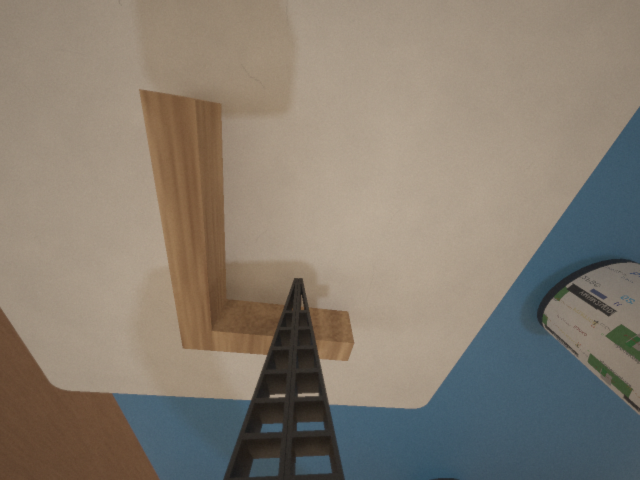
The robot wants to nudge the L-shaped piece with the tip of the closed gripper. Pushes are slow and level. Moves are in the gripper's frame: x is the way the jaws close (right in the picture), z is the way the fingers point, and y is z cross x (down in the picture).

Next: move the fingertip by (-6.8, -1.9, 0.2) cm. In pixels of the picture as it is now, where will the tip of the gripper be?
(185, 262)

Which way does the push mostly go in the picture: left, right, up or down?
left

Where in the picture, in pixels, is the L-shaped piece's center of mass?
(238, 282)

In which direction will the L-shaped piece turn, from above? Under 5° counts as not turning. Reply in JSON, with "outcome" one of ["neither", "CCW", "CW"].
{"outcome": "neither"}
